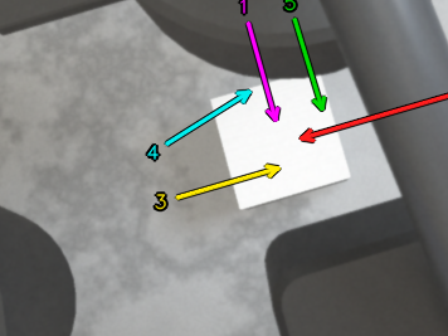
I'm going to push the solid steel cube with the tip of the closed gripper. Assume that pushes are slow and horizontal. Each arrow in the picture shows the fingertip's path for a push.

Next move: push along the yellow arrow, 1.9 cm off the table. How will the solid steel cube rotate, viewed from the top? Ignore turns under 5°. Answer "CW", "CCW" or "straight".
CCW
